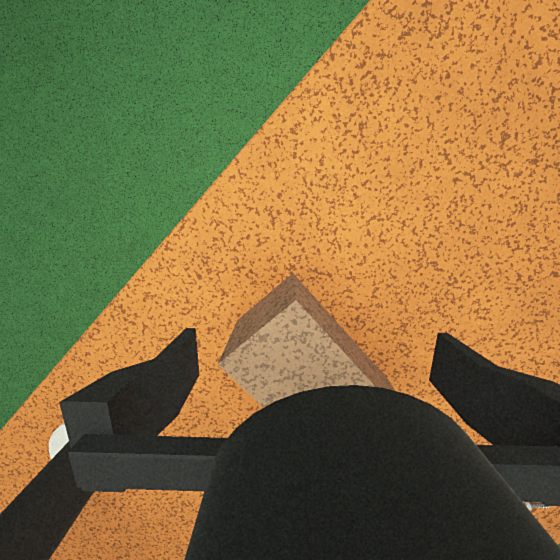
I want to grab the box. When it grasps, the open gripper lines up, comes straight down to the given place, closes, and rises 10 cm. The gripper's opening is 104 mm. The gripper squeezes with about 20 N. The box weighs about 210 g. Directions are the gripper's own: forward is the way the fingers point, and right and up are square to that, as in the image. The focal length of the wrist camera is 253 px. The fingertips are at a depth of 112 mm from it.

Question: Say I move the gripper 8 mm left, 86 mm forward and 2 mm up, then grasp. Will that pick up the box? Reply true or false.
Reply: false

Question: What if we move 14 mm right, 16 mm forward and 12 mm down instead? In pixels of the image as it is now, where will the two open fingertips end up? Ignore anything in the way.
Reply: [236, 356] and [439, 361]

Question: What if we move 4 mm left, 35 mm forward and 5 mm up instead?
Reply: [211, 312] and [393, 315]

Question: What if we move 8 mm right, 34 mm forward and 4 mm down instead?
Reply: [232, 327] and [413, 330]

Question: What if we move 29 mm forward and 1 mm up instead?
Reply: [215, 322] and [403, 325]
